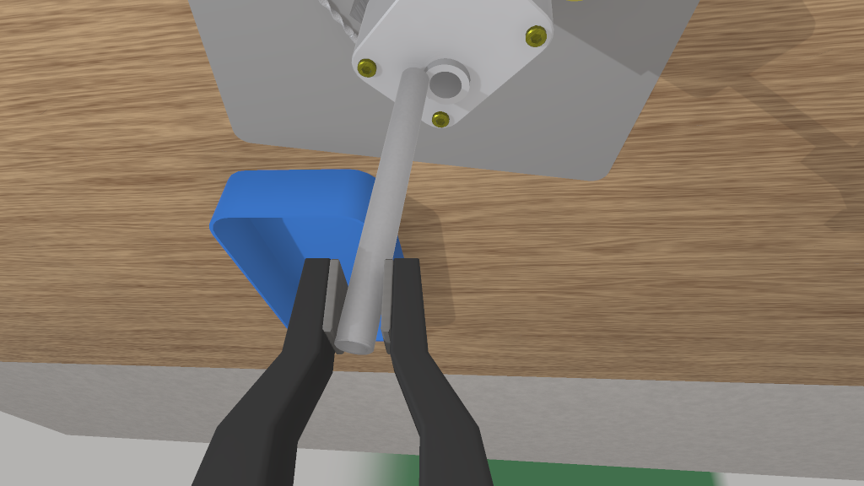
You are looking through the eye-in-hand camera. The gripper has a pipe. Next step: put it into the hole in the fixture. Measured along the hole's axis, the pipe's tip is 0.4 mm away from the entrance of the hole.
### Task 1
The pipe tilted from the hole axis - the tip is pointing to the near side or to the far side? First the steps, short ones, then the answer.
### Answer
Tip at x=415, y=79
50 mm back along its center line: x=382, y=220
If it were straight, that would be at x=392, y=215
The difference has a component of 7.1 px to the far side
At about 2.55 px/mm, that's 7.1 / 2.55 = 2.8 mm
Its back end leans asin(2.8 / 50) = 3° that way, so its tip points to the near side
=> Near side

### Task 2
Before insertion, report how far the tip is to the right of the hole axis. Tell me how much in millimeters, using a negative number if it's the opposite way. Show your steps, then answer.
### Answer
Tip at x=415, y=79, hole at x=445, y=85
Gap along the axis ≈ 0.4 mm
Pushed straight in, it lands at x=415, y=78
Its miss has a component of 30.9 px left
Scale that way ≈ 3.44 px/mm
Offset = 30.9 / 3.44 = 9.0 mm
=> -9.0

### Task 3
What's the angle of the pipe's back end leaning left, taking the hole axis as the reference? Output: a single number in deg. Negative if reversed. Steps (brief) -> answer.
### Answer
Tip at x=415, y=79
50 mm back along its center line: x=382, y=220
If it were straight, that would be at x=392, y=215
The difference has a component of 9.5 px left
At about 4.27 px/mm, that's 9.5 / 4.27 = 2.2 mm
Its back end leans asin(2.2 / 50) = 3° that way, so its tip points right
=> 3

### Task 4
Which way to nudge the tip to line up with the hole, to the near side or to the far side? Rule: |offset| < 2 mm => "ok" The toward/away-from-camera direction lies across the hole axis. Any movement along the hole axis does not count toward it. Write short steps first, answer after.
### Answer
Tip at x=415, y=79, hole at x=445, y=85
Gap along the axis ≈ 0.4 mm
Pushed straight in, it lands at x=415, y=78
Its miss has a component of 2.6 px to the near side
Scale that way ≈ 2.85 px/mm
Offset = 2.6 / 2.85 = 0.9 mm
=> ok
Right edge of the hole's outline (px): x=461, y=87
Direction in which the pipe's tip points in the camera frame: [0.14, -0.84, 0.52]
